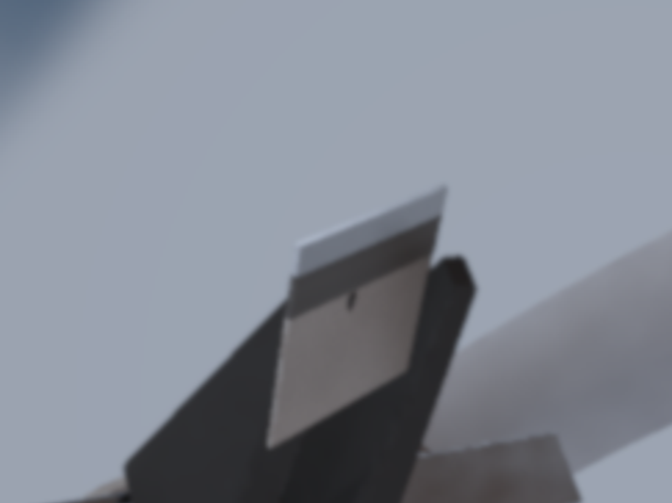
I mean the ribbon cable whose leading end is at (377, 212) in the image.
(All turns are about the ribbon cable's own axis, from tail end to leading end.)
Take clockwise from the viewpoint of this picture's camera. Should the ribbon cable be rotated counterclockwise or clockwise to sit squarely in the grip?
Clockwise
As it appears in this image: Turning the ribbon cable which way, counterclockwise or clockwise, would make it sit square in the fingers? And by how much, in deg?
Clockwise, 25.9°
